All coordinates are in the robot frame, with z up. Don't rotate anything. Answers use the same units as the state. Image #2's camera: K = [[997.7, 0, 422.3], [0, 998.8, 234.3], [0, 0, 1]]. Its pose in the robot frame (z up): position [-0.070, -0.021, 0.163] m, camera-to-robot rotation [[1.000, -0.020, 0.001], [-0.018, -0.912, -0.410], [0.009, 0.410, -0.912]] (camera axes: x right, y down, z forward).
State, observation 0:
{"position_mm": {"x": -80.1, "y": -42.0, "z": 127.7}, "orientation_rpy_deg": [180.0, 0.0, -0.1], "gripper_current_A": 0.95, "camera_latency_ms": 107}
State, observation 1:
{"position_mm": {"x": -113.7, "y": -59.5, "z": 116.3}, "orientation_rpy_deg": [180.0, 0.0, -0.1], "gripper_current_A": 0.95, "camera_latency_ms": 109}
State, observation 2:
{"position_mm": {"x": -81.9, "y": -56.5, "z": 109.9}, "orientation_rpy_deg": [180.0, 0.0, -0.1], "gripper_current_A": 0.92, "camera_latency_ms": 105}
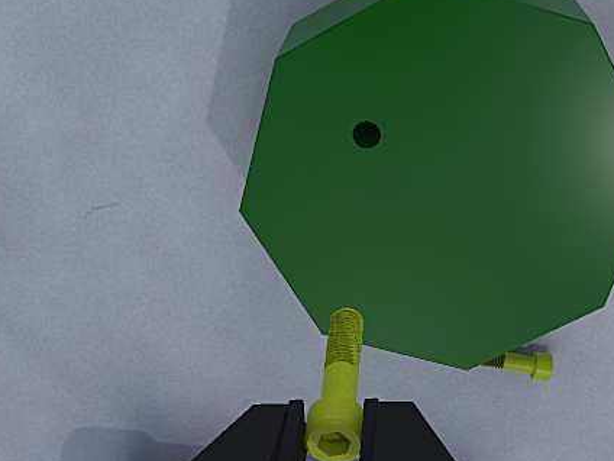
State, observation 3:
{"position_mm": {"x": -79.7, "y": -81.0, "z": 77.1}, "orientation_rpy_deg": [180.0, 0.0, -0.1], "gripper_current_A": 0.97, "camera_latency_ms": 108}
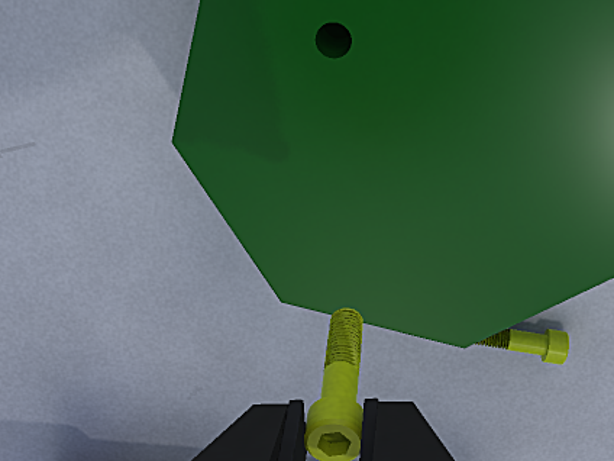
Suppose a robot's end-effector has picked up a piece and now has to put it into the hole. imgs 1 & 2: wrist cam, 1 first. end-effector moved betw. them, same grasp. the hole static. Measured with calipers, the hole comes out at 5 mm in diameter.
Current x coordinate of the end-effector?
-79.7

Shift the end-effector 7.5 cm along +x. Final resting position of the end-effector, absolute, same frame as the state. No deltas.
{"x": -4.7, "y": -81.0, "z": 77.1}
